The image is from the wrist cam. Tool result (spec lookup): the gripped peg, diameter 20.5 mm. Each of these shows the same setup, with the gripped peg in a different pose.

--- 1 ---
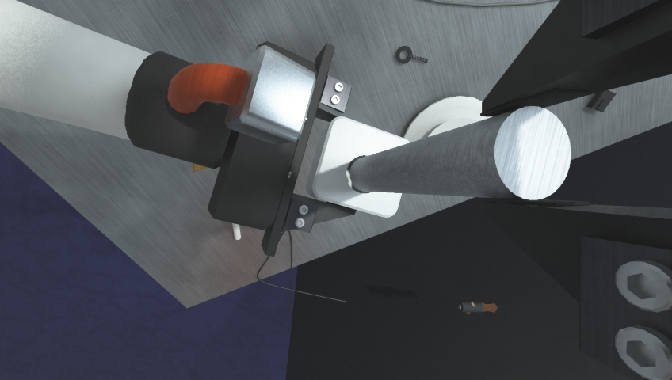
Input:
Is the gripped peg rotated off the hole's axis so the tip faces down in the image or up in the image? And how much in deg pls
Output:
0 degrees
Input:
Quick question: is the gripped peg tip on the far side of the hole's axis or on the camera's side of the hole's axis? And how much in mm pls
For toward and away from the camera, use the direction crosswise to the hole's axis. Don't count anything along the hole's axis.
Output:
0.0 mm
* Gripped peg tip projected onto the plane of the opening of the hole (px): x=364, y=174

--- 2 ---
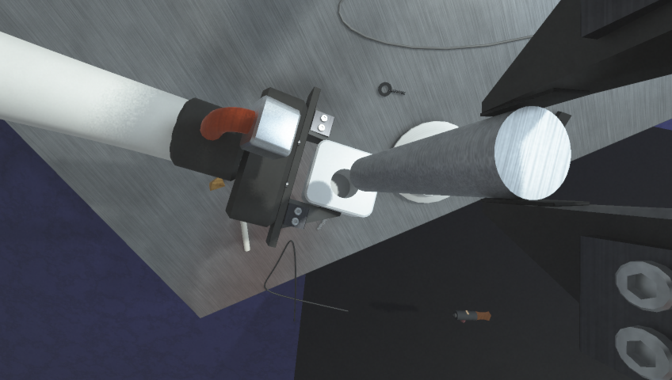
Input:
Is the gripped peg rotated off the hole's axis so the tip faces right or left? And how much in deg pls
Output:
Left, 2 degrees
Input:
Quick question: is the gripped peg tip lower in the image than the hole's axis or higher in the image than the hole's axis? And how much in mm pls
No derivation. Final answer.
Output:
0.0 mm
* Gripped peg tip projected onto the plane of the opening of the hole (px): x=345, y=183

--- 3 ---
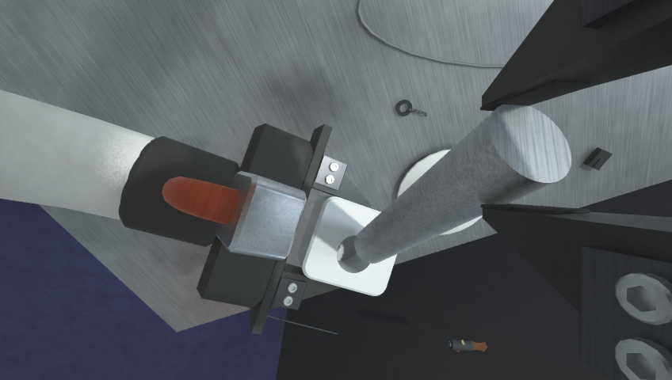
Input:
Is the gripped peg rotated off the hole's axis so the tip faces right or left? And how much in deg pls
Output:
0 degrees
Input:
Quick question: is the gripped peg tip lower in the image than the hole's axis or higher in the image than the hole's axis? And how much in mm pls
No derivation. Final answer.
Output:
Higher, 7.8 mm
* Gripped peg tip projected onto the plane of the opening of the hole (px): x=364, y=241

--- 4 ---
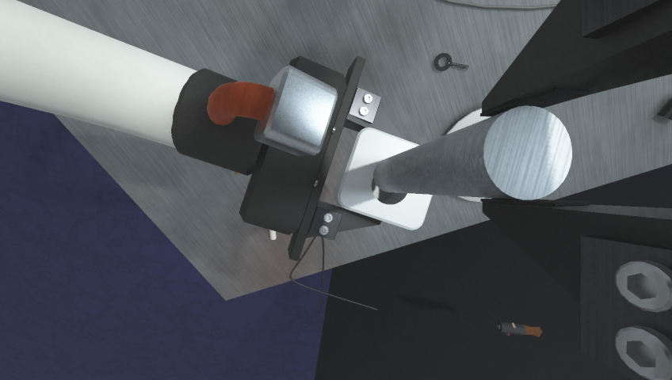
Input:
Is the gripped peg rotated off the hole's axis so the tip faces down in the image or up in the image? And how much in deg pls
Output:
0 degrees
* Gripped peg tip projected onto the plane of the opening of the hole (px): x=389, y=175

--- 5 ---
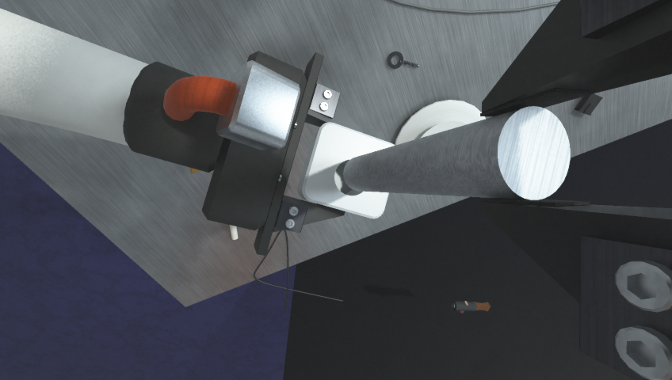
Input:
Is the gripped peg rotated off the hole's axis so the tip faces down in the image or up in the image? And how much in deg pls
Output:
0 degrees
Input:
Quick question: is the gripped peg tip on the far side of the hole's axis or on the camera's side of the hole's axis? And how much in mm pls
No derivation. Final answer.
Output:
Far side, 1.2 mm
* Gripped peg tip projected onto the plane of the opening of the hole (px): x=353, y=174

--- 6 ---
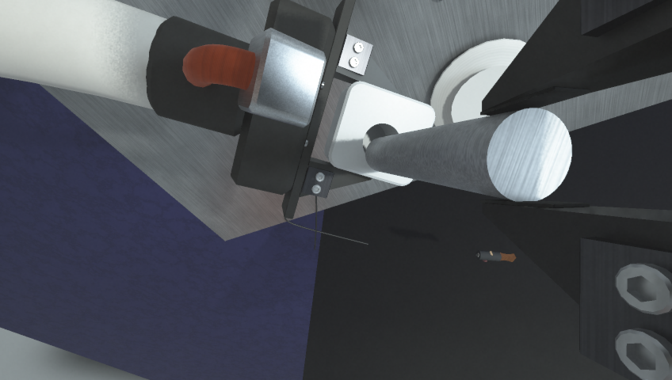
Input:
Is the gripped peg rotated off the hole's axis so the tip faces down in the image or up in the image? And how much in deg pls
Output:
Down, 6 degrees
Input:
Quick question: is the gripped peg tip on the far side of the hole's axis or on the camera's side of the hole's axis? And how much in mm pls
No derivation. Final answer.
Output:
Far side, 2.3 mm
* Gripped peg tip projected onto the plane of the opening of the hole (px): x=381, y=154

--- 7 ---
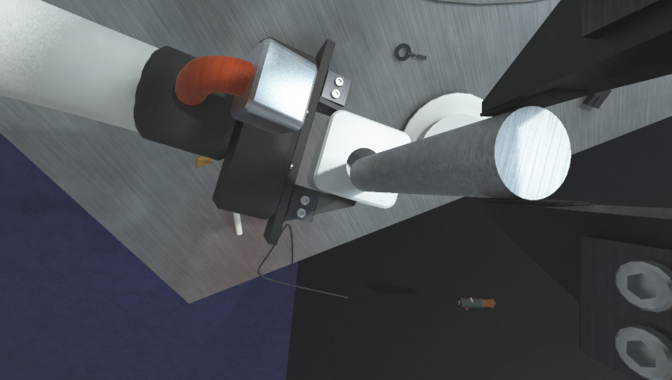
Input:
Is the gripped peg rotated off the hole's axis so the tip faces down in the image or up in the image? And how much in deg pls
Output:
0 degrees
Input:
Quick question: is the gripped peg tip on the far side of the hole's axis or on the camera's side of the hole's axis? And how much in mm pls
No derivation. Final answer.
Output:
Camera's side, 2.4 mm
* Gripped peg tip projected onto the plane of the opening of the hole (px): x=361, y=175

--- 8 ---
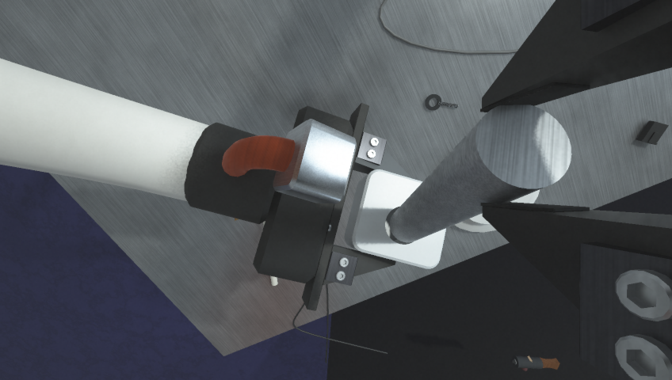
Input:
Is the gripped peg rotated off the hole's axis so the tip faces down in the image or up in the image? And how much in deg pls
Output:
Down, 9 degrees
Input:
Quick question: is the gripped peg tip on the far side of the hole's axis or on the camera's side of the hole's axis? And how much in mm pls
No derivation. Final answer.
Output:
Far side, 0.4 mm
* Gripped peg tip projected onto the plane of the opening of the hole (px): x=404, y=225
